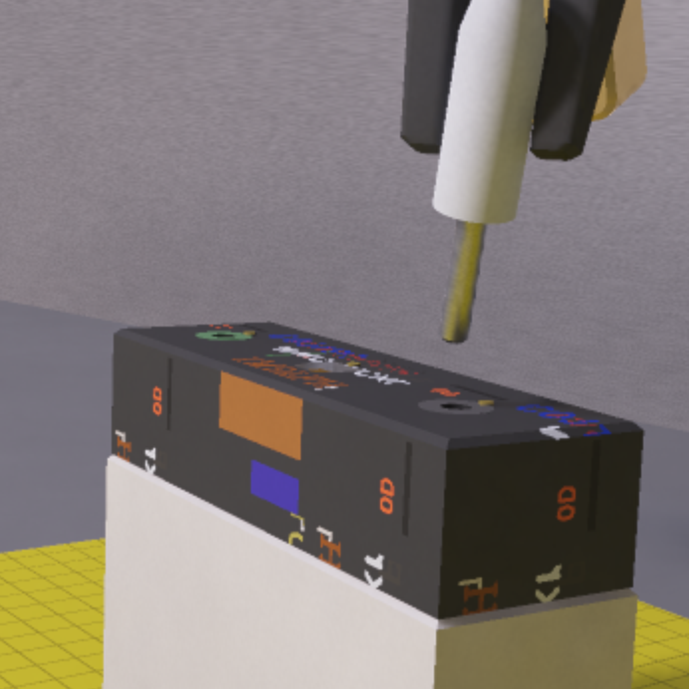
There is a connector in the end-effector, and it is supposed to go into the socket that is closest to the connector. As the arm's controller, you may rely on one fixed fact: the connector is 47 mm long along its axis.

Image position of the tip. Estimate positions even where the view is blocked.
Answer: (452, 339)
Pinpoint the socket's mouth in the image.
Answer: (456, 407)
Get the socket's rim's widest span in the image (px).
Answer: 32 px
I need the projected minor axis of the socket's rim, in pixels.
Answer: 6 px
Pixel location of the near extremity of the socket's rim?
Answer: (455, 409)
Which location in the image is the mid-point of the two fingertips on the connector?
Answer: (488, 152)
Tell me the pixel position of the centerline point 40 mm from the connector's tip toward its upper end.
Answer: (502, 37)
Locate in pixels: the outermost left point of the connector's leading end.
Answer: (442, 338)
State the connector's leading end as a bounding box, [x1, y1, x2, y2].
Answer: [442, 335, 463, 343]
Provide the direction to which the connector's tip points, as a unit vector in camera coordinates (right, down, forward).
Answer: [-0.12, 0.91, 0.39]
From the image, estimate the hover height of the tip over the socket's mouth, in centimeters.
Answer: 0.87 cm
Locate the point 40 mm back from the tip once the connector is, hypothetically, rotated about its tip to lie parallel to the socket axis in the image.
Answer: (468, 28)
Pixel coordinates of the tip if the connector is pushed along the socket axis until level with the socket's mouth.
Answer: (449, 404)
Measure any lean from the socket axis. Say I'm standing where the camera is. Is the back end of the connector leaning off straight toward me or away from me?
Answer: Toward
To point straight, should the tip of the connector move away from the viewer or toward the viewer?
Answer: toward
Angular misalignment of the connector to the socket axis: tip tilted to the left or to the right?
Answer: left
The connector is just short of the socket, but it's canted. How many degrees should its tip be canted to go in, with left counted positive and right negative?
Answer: -6°
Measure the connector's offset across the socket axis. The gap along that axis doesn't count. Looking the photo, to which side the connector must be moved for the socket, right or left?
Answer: Right
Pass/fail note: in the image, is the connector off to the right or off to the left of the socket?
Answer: Off to the left
